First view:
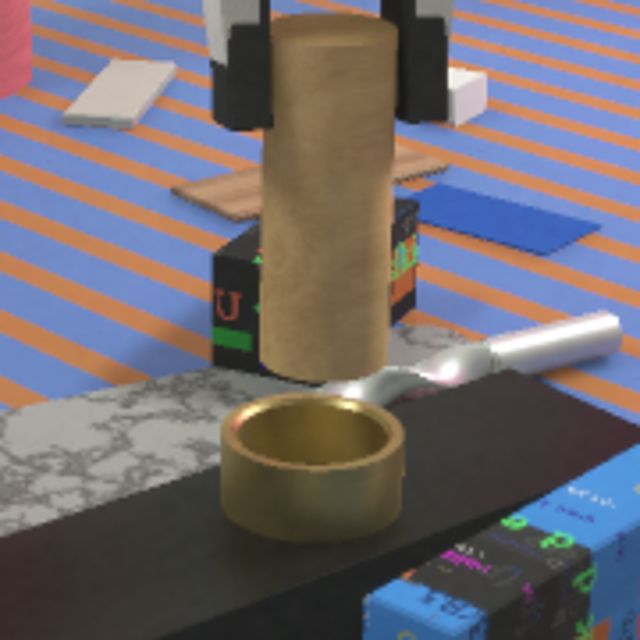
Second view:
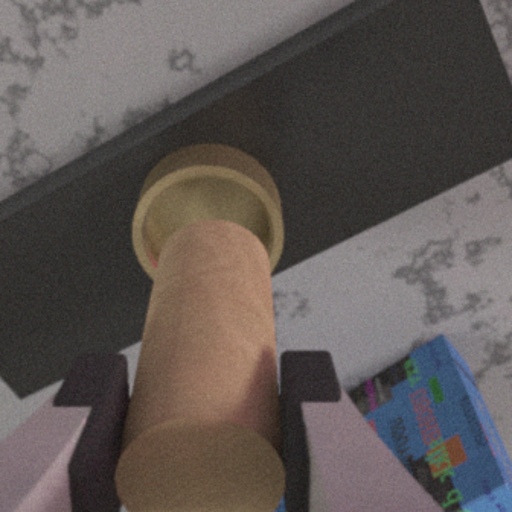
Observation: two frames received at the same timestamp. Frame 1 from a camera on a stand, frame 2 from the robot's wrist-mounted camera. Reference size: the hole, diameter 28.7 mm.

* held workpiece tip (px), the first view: (323, 356)
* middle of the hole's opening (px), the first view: (312, 430)
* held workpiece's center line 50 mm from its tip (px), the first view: (329, 103)
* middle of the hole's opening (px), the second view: (208, 237)
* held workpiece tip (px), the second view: (214, 270)
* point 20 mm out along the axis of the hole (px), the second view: (204, 278)
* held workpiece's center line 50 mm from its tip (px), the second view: (204, 419)
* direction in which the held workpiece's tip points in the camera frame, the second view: [-0.03, -0.51, 0.86]
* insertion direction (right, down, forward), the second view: [-0.03, -0.51, 0.86]
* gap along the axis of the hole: 15 mm
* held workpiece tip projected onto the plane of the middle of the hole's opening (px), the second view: (216, 239)
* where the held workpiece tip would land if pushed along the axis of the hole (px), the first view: (321, 431)
